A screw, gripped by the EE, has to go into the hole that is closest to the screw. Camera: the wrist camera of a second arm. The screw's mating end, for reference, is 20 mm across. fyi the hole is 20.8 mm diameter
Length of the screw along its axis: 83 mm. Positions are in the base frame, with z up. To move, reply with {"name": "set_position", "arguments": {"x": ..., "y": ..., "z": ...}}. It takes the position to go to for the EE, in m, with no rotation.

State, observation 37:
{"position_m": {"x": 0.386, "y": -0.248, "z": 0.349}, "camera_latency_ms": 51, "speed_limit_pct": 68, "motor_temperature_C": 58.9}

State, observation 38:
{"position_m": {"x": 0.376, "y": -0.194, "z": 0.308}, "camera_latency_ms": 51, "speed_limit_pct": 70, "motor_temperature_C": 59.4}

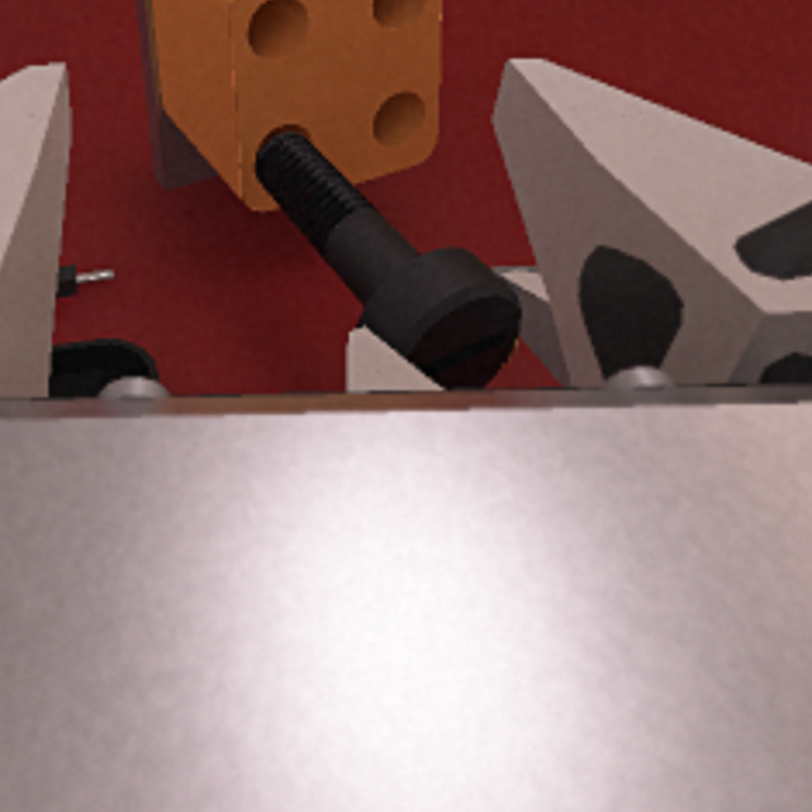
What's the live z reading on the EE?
0.308 m
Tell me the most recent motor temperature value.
59.4 C
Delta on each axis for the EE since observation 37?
{"x": -0.010, "y": 0.054, "z": -0.041}
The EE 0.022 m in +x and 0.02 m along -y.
{"name": "set_position", "arguments": {"x": 0.398, "y": -0.214, "z": 0.308}}
